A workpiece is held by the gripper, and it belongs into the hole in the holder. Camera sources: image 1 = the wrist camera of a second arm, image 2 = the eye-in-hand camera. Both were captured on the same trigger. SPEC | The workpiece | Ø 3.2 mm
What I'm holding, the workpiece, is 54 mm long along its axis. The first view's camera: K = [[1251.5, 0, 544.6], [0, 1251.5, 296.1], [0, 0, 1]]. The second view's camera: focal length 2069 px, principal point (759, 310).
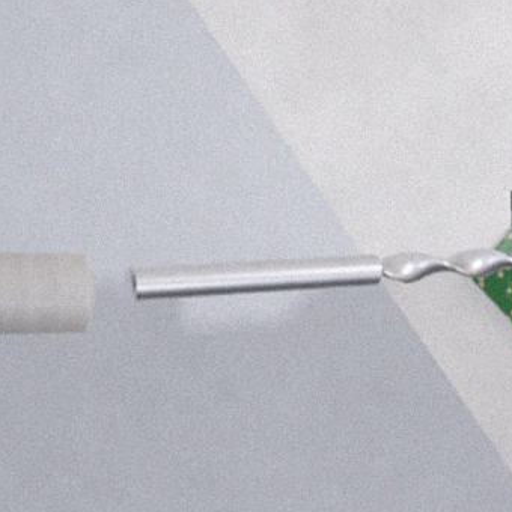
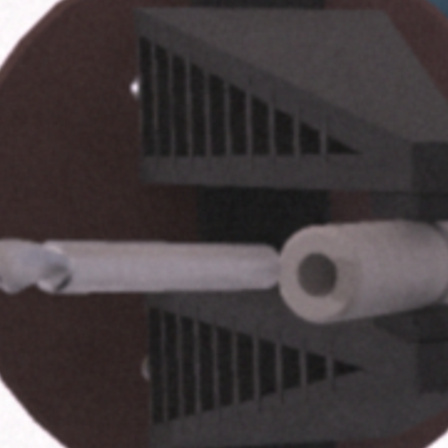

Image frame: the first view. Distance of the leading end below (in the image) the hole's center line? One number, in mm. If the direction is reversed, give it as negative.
-0.7
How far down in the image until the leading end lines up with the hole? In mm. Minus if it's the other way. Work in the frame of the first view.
0.7
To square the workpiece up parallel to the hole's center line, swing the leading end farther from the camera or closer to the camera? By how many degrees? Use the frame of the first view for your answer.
0°
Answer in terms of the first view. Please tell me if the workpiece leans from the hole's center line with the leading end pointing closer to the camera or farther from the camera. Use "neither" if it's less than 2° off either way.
neither
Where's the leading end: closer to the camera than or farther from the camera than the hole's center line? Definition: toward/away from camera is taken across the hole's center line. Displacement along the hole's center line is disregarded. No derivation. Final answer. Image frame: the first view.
closer
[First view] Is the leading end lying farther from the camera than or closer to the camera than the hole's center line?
closer
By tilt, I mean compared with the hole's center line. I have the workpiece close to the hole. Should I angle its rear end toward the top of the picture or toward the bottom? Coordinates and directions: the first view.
Bottom
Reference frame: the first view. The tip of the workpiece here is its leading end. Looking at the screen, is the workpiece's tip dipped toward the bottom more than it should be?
Yes
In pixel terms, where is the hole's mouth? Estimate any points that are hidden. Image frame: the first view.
(85, 292)
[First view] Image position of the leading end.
(128, 283)
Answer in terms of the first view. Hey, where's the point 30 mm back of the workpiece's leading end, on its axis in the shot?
(429, 266)
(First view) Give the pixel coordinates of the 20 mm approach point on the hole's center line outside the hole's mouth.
(299, 291)
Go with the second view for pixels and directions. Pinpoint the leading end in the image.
(265, 267)
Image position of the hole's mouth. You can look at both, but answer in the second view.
(317, 275)
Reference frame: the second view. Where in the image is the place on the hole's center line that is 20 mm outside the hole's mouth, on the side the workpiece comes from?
(155, 293)
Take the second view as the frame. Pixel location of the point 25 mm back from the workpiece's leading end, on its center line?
(41, 266)
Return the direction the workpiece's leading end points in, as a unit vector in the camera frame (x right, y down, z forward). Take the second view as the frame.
[0.32, -0.02, 0.95]
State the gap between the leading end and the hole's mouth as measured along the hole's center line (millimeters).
3.0 mm
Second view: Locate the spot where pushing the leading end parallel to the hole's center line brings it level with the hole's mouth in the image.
(287, 264)
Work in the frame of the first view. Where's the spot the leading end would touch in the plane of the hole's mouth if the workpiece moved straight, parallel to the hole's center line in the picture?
(92, 284)
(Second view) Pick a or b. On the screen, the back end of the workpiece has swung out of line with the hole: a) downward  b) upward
b
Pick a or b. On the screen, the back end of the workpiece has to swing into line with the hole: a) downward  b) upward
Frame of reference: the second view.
a
